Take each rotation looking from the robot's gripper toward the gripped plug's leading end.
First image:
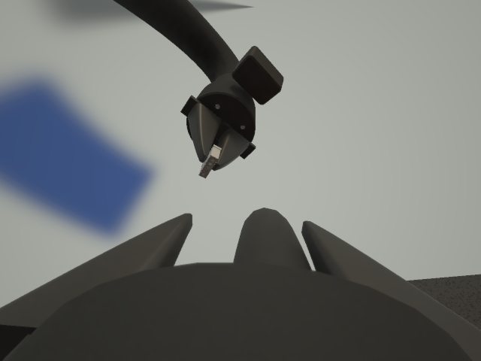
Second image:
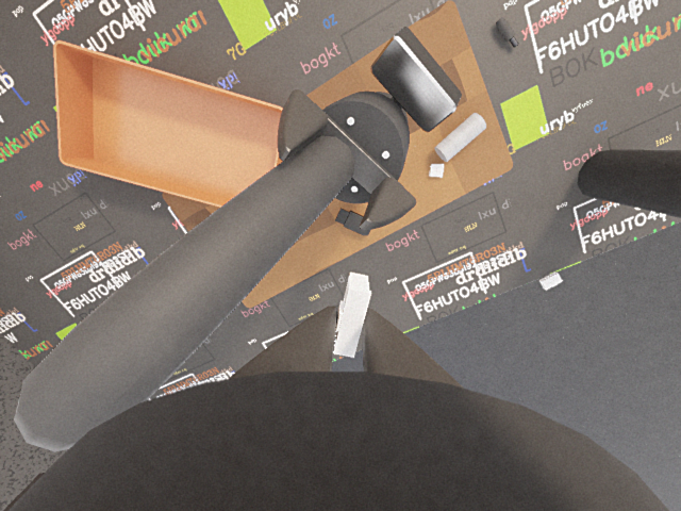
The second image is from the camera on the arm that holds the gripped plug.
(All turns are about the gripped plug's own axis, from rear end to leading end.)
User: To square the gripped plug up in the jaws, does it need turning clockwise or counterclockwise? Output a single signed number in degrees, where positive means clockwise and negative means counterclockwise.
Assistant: -9
